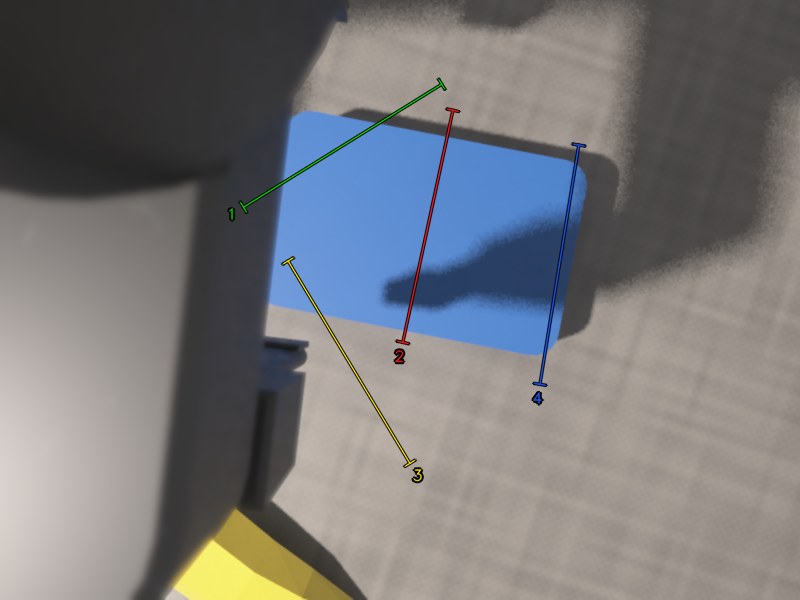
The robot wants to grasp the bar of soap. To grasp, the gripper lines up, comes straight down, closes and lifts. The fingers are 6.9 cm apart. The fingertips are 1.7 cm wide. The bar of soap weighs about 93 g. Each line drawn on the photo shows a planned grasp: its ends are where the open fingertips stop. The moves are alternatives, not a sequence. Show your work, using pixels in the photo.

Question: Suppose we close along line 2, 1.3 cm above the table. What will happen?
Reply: Open fingertips: (402, 342) and (452, 110)
Way in: clear.
The fingers overlap it by 1.2 cm from their tips.
Width at the pads: 5.5 cm
Once gripped, the pads press on it head-on.
Weight: about 93 g
Center of mass: (420, 236), 0.1 cm horizontally from the middle of where it's gripped
The pads can hold that.
Answer: It's held firmly, and lifts cleanly.

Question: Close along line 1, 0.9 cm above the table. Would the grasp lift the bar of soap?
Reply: Open fingertips: (243, 207) and (441, 84)
Way in: clear.
The fingers overlap it by 1.6 cm from their tips.
They meet a corner or a slope.
That's too steep for friction to hold.
Answer: No
